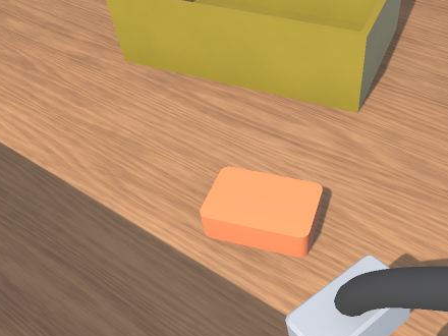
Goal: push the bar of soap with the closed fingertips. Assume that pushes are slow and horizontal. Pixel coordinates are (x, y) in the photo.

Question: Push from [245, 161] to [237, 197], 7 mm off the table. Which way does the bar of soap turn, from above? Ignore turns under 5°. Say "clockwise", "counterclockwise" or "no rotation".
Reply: counterclockwise
